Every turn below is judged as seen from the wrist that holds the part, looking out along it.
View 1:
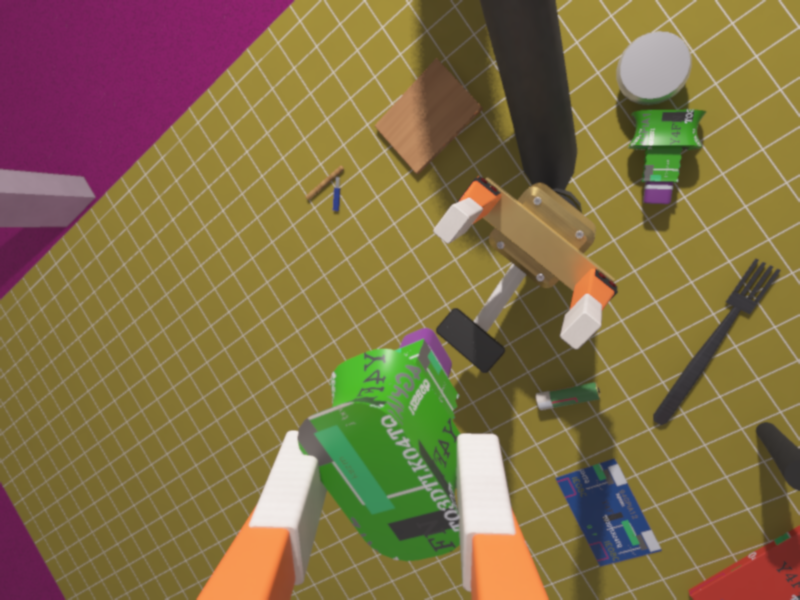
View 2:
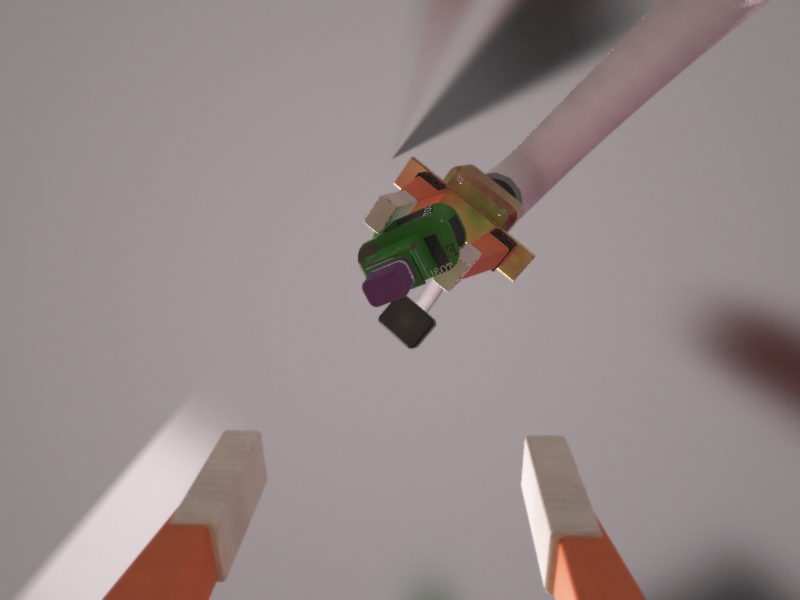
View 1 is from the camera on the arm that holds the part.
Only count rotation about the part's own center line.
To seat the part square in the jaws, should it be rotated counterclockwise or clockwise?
clockwise
